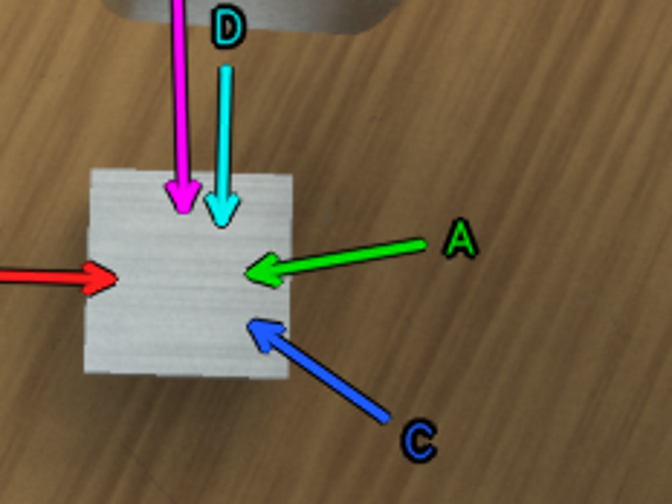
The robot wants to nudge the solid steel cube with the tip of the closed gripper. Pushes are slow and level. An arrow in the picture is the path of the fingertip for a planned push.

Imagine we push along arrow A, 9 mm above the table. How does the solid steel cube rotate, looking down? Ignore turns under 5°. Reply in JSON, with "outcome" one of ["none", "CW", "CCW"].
{"outcome": "none"}
